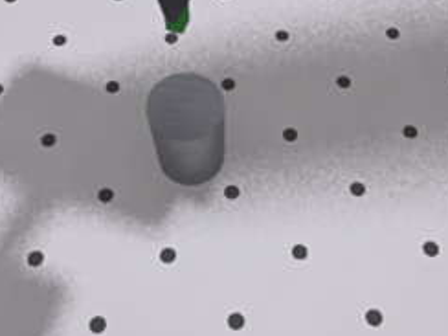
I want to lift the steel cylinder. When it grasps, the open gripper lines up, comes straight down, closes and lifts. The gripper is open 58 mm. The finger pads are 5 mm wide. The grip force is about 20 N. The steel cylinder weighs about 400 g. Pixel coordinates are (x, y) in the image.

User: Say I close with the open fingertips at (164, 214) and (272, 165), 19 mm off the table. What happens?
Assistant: The fingers miss it, and close on air.
